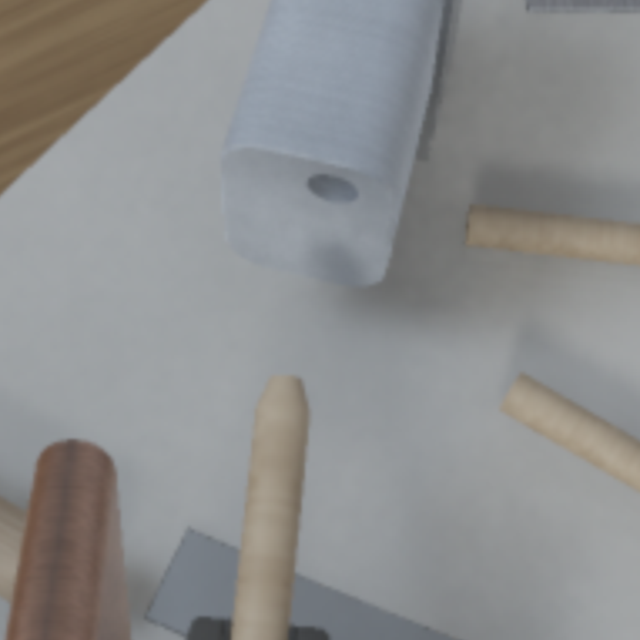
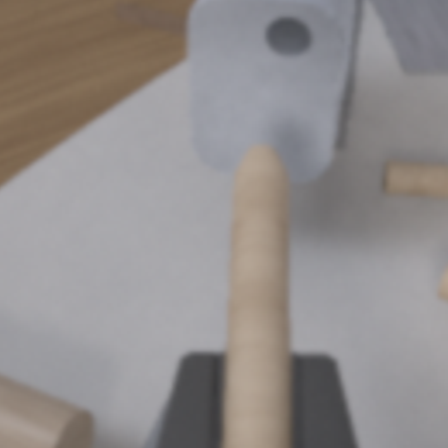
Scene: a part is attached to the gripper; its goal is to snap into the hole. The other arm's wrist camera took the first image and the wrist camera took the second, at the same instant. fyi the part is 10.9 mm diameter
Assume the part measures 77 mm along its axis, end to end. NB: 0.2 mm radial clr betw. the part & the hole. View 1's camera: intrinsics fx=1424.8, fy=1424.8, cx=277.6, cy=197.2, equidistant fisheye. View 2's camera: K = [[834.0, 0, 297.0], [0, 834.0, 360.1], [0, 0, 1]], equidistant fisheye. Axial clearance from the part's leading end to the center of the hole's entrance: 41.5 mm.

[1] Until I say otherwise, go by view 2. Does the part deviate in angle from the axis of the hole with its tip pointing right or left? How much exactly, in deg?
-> left, 10°

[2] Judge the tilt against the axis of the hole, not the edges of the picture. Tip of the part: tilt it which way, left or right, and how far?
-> 10° to the right

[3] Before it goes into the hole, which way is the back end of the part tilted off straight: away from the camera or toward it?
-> The back end is tilted 5° away from the camera.

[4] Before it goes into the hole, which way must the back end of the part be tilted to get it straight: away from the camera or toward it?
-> The back end must be tilted 5° toward the camera.

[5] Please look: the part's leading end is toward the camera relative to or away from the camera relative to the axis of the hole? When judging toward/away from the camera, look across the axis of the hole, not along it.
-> away

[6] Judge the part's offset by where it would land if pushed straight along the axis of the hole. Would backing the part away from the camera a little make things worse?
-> Yes
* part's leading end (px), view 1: [286, 379]
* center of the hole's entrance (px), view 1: [332, 189]
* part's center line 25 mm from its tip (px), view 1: [273, 502]
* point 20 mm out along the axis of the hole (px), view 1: [309, 272]
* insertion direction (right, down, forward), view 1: [0.25, -0.85, 0.47]
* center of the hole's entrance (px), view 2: [288, 37]
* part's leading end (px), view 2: [261, 155]
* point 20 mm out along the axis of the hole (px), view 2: [275, 79]
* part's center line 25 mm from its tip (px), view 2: [260, 249]
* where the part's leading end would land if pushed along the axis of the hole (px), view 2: [290, 56]
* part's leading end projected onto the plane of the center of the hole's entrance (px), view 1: [334, 202]

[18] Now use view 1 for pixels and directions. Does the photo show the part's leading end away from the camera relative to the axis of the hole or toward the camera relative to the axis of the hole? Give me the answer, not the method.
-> away

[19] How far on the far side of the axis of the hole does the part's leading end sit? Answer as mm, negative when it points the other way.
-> 5
